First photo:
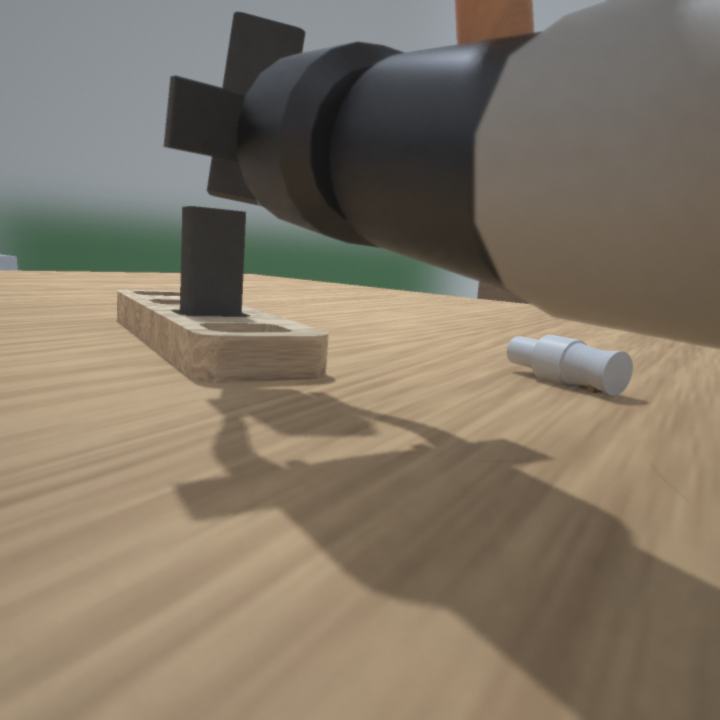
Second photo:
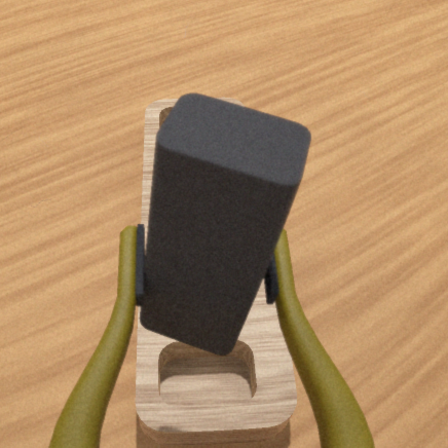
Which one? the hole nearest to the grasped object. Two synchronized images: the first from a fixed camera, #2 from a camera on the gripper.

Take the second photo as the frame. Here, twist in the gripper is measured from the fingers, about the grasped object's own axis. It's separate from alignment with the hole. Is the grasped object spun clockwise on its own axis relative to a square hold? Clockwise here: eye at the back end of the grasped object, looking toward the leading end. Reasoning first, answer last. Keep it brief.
Across its leading end, its midline runs from (148, 298) to (239, 330)
Square in the fingers, that would run from (144, 313) to (241, 315)
So it's rolled about 21° clockwise
Answer: yes
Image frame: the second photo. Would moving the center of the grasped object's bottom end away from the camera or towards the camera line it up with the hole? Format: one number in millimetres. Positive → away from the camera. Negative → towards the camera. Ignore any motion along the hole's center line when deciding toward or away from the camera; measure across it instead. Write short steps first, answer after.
The second photo: leading end at (193, 315), hole at (207, 372)
The first photo: leading end at (242, 199), hole at (245, 327)
Let g be the gap along the axis, d the offset away from the second photo's camera, and s the offset to the right in the second photo
s ≈ -4.8 mm
In the second photo it looks 14.8 mm out along the axis: 0.4 g + 0.91 d + 0.03 s = 14.8
In the first photo it looks 46.7 mm out along the axis: 0.99 g + 0.13 d + 0.04 s = 46.7
Solving: g = 48.0 mm, d = -4.7 mm
Answer: +4.7
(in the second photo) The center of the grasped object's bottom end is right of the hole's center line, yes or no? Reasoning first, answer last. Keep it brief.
Leading end at (193, 315), hole at (207, 372)
Gap along the axis ≈ 47.9 mm
Pushed straight in, it lands at (192, 385)
Its miss has a component of 14.1 px left
Scale that way ≈ 2.96 px/mm
Offset = 14.1 / 2.96 = 4.8 mm
Answer: no
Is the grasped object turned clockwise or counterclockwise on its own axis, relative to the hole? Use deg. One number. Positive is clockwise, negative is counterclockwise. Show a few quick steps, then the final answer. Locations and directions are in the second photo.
Across its leading end, its midline runs from (148, 298) to (239, 330)
Matched to the hole, that would run from (144, 313) to (241, 315)
So it's rolled about 21° clockwise
Answer: +21
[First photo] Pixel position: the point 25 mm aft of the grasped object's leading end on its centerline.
(253, 130)
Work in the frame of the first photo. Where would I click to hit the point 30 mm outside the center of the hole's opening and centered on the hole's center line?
(249, 249)
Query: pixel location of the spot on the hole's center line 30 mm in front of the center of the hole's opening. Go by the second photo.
(210, 332)
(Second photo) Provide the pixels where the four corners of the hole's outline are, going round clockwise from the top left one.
(158, 341), (251, 338), (258, 403), (158, 408)
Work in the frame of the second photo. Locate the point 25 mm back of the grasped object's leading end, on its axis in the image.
(207, 258)
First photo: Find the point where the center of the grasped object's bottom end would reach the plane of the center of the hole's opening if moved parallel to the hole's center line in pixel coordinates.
(237, 329)
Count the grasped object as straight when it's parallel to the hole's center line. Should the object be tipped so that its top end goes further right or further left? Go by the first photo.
left
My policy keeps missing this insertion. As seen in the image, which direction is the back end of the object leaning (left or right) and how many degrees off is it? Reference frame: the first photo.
Right, 7 degrees
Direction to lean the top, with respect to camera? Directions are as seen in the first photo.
Toward the camera.
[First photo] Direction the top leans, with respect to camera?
Away from the camera.
